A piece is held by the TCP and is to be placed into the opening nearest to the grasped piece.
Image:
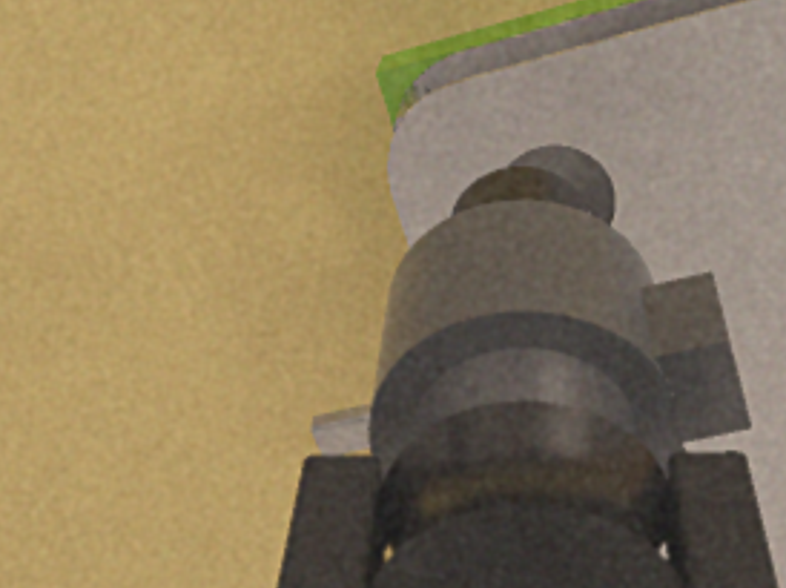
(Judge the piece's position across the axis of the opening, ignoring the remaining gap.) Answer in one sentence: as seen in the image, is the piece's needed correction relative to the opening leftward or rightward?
Its needed correction is rightward.

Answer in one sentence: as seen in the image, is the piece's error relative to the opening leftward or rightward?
Its error is leftward.

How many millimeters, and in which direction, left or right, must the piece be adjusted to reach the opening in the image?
4.9 mm, right

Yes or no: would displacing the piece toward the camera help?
No

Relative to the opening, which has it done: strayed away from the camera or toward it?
toward

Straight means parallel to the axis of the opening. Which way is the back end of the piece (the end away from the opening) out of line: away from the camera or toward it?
Away from the camera
